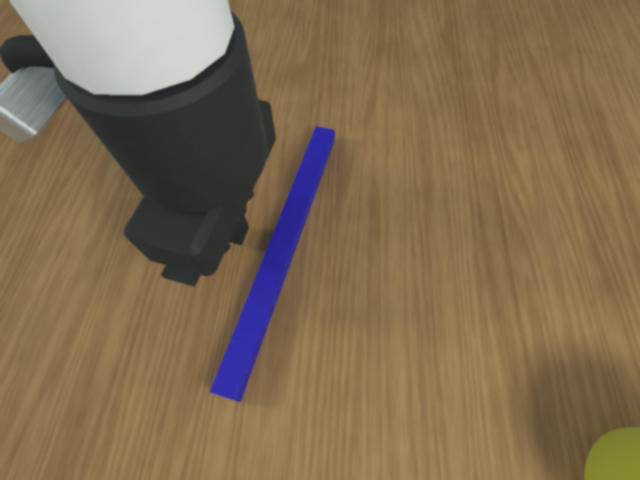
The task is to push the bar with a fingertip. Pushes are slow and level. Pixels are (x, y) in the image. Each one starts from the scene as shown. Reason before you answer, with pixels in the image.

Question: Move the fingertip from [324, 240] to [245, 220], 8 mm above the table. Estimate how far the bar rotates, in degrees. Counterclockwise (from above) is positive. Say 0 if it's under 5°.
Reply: Center of mass: [284, 243]
Looking along the push, its line passes 10 mm right of the center of mass.
Pushing on the right turns it counterclockwise.
Answer: 17

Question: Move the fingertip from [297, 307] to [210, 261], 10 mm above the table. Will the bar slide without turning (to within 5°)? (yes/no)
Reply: Center of mass: [284, 243]
Looking along the push, its line passes 40 mm left of the center of mass.
Pushing on the left turns it clockwise.
Answer: no

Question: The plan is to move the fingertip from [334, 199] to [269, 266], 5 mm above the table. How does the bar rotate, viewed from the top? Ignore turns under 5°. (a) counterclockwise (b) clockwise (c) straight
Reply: Center of mass: [284, 243]
Looking along the push, its line passes 4 mm left of the center of mass.
That leaves almost no lever to turn it.
Answer: c

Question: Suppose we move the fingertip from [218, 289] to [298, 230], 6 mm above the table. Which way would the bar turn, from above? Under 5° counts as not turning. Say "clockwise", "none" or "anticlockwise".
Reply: Center of mass: [284, 243]
Looking along the push, its line passes 2 mm left of the center of mass.
That leaves almost no lever to turn it.
Answer: none

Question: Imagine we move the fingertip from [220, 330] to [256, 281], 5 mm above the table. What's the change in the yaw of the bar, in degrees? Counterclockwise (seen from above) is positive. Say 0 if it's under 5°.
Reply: Center of mass: [284, 243]
The line of the push goes through the center of mass.
That leaves almost no lever to turn it.
Answer: 0

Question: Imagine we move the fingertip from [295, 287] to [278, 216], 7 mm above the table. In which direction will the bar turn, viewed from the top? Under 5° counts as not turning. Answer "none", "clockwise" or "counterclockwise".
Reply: Center of mass: [284, 243]
Looking along the push, its line passes 1 mm right of the center of mass.
That leaves almost no lever to turn it.
Answer: none

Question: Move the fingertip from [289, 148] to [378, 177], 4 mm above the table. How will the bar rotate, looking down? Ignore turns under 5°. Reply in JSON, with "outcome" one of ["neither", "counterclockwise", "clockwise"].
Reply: Center of mass: [284, 243]
Looking along the push, its line passes 89 mm left of the center of mass.
Pushing on the left turns it clockwise.
Answer: {"outcome": "clockwise"}

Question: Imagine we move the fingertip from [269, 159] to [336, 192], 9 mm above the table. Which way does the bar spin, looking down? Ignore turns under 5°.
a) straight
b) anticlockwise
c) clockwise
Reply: Center of mass: [284, 243]
Looking along the push, its line passes 60 mm left of the center of mass.
Pushing on the left turns it clockwise.
Answer: c
